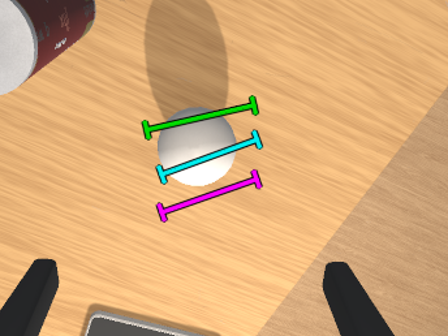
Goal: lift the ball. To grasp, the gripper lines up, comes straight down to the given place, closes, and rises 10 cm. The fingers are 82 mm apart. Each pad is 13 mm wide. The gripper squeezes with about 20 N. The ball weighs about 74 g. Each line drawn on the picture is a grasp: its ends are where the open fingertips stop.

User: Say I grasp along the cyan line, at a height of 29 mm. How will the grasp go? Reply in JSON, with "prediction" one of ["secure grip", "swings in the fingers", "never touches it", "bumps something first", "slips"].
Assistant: {"prediction": "secure grip"}
